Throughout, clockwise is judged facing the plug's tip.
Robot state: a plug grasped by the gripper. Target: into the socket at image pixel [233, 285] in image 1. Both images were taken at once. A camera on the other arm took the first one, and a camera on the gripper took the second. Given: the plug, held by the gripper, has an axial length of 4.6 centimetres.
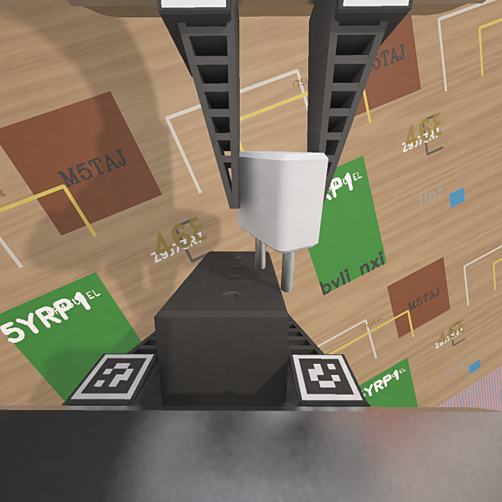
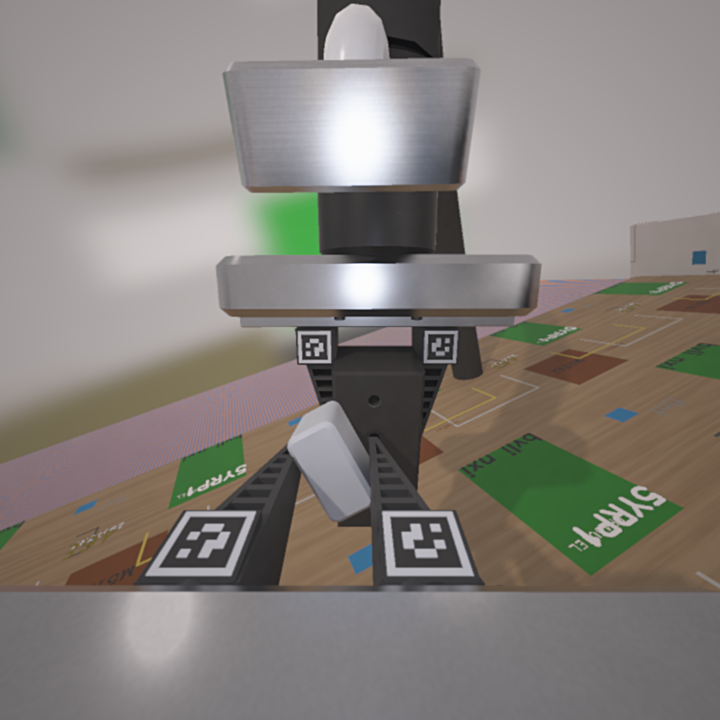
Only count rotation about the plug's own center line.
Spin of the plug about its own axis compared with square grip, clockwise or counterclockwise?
clockwise
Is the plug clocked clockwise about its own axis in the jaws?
yes
